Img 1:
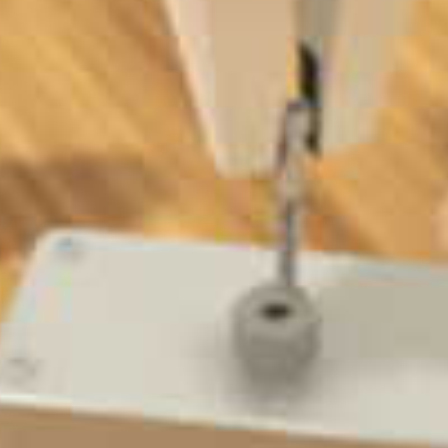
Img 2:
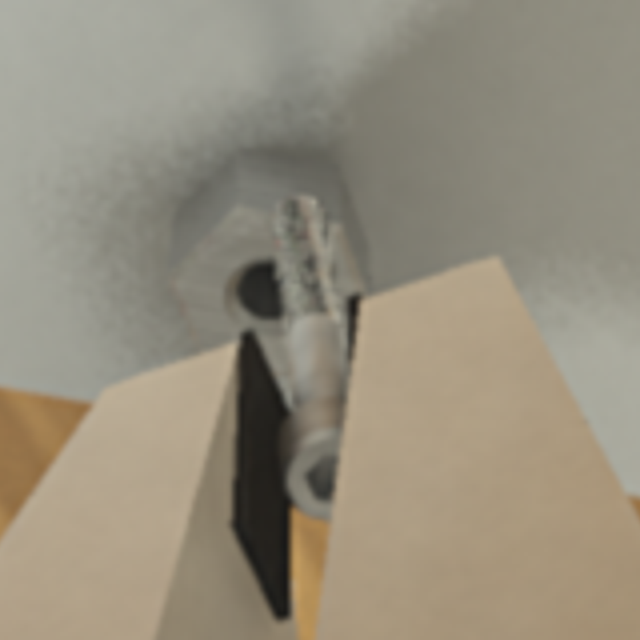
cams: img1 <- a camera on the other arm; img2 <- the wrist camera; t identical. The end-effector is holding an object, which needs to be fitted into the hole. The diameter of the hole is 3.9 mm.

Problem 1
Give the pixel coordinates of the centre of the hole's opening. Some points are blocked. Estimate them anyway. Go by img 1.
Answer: (275, 306)
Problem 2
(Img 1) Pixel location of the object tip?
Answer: (286, 279)
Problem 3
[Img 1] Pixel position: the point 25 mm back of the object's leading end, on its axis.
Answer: (294, 110)
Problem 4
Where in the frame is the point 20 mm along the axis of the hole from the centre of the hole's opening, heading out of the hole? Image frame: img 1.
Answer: (272, 179)
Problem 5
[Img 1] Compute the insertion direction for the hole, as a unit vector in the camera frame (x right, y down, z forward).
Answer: [0.00, 0.69, 0.72]
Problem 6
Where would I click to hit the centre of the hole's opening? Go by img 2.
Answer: (270, 297)
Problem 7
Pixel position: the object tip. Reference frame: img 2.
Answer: (299, 219)
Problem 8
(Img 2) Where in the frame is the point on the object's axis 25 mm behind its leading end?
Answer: (333, 471)
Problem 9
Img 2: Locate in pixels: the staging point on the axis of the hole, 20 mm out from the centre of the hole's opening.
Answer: (265, 528)
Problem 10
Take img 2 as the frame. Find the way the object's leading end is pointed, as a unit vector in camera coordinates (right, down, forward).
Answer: [-0.07, -0.27, 0.96]
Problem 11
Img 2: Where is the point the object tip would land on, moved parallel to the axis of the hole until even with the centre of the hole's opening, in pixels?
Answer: (299, 216)
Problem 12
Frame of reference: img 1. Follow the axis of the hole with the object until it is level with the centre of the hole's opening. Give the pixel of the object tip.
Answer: (286, 281)
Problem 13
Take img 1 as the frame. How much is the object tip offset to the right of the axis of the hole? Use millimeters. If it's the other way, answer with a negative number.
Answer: 1.5
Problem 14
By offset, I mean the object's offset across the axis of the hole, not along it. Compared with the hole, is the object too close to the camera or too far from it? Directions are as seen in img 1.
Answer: Too far
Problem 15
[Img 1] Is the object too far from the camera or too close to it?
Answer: Too far from the camera, by 5.3 mm.
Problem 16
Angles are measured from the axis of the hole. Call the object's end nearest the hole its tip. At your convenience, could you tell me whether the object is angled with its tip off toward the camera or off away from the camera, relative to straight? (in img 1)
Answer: Toward
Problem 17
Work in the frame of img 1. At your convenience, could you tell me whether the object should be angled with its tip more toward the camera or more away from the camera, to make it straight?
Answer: Away
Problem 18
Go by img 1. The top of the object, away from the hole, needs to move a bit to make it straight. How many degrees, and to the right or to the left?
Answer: 3° to the left
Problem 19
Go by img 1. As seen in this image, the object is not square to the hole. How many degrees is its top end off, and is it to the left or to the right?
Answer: 3 degrees, to the right
